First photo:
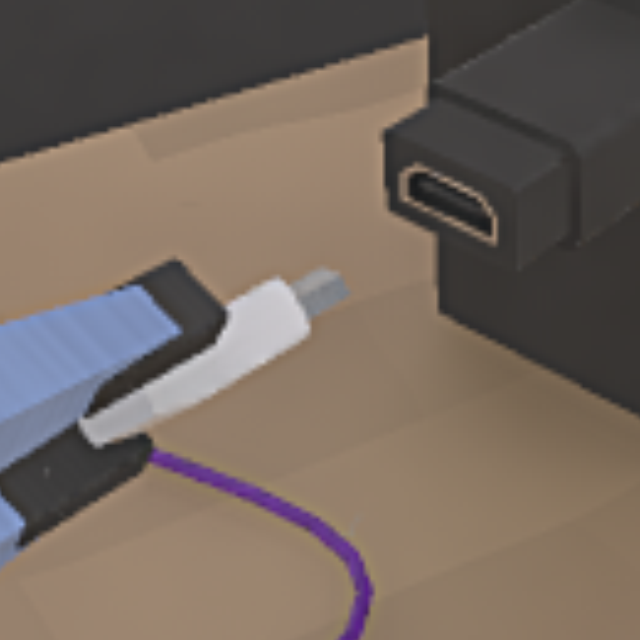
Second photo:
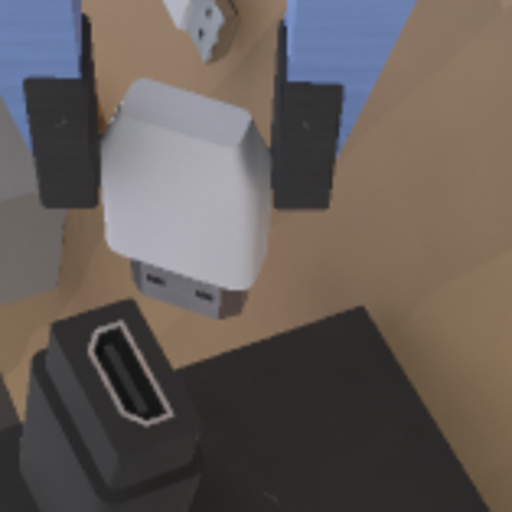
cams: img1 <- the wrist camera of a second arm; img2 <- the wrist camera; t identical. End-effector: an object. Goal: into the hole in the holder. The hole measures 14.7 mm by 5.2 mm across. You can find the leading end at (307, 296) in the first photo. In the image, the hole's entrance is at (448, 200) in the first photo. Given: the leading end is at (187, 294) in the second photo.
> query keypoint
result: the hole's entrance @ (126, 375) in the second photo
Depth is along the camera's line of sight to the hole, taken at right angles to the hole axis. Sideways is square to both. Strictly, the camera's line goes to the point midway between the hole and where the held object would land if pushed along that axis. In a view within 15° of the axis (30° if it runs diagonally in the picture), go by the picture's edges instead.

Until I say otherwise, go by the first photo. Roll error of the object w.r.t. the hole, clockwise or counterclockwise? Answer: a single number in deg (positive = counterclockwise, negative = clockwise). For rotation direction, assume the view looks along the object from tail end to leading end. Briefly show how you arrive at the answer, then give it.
Across its leading end, its midline runs from (298, 279) to (316, 312)
Matched to the hole, that would run from (308, 280) to (306, 312)
So it's rolled about 42° counterclockwise
=> 42
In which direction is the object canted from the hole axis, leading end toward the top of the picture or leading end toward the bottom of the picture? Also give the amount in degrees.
2° down
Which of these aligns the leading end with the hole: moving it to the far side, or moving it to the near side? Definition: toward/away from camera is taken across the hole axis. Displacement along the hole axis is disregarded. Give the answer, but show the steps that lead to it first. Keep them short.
The first photo: leading end at (307, 296), hole at (448, 200)
The second photo: leading end at (187, 294), hole at (126, 375)
Let g be the gap along the axis, d the offset away from the first photo's camera, and s the offset downward in the first photo
s ≈ 0.5 mm
In the first photo it looks 20.2 mm out along the axis: 0.8 g + 0.6 d = 20.2
In the second photo it looks 4.9 mm across the axis (right is positive): 0.99 d + 0.15 s = 4.9
Solving: g = 21.6 mm, d = 4.9 mm
=> near side
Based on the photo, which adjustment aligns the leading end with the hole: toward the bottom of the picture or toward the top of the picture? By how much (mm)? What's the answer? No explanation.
0.5 mm up
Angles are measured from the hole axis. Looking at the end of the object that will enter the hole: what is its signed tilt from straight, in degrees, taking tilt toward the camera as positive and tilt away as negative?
-9°
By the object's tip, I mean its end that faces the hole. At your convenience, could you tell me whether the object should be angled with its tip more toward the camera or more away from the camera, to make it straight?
Toward
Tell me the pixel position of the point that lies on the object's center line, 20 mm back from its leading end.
(188, 365)
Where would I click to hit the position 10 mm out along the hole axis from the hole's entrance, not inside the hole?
(393, 236)
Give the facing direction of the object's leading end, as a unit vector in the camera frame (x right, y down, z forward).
[0.53, -0.30, 0.79]
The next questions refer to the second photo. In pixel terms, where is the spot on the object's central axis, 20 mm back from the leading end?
(186, 186)
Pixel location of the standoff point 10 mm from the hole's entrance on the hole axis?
(135, 335)
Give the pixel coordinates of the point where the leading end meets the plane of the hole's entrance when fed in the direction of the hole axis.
(162, 385)
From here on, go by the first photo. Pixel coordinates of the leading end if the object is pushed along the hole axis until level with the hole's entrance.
(431, 216)
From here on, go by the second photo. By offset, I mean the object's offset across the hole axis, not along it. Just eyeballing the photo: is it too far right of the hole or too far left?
It's too far right.
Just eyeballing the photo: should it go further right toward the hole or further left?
It should go further left.
